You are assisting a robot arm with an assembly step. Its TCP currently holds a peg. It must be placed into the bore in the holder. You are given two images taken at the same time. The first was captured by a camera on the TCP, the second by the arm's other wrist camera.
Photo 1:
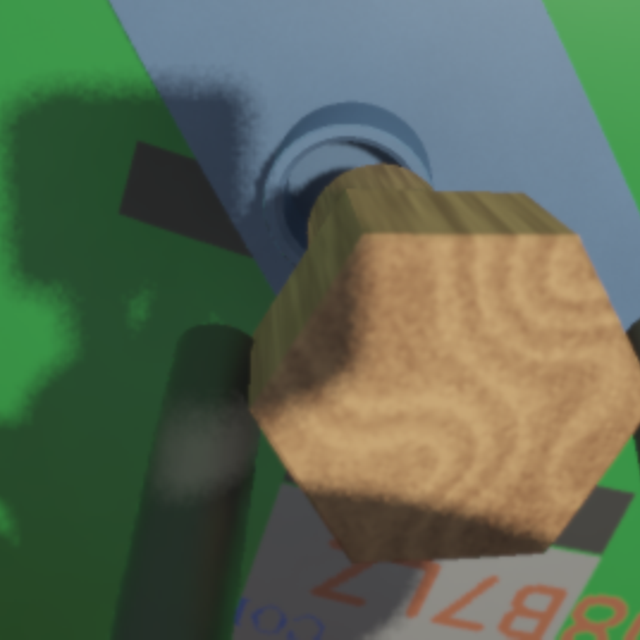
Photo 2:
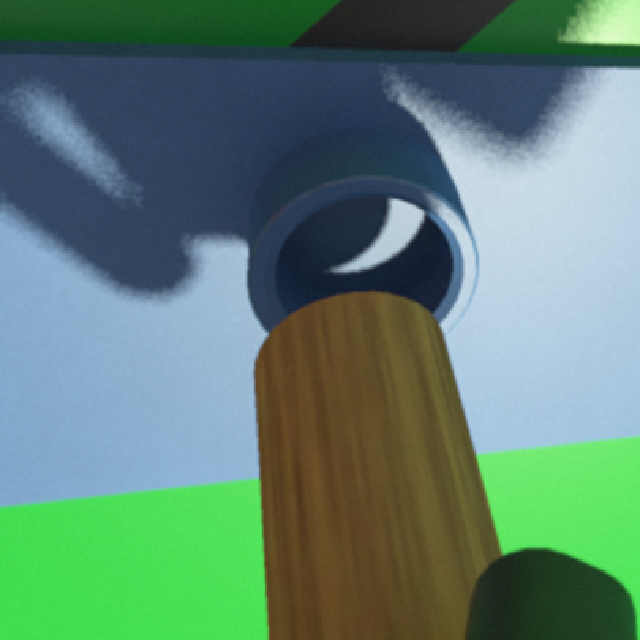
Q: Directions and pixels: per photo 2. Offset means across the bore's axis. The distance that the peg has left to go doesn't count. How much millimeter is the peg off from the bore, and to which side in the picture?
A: 2.7 mm to the left
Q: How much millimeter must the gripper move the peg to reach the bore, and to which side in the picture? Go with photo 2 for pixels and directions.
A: 2.7 mm to the right
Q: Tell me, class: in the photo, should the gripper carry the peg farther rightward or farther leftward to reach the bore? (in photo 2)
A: It should carry it farther rightward.
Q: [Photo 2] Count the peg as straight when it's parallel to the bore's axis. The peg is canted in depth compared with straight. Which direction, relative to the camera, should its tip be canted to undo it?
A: Away from the camera
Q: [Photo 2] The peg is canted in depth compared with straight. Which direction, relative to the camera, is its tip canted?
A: Toward the camera
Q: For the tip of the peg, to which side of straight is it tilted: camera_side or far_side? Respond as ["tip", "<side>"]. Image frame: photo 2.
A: ["tip", "camera_side"]
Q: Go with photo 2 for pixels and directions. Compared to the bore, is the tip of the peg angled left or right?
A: Left.
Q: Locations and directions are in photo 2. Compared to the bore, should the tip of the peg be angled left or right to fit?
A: Right.
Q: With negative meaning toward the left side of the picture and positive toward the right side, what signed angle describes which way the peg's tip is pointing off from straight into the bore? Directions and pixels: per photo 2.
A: -2°
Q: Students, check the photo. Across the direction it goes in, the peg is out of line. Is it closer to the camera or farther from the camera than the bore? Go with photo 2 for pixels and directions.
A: Farther
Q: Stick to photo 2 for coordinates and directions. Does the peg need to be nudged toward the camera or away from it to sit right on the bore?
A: Toward it
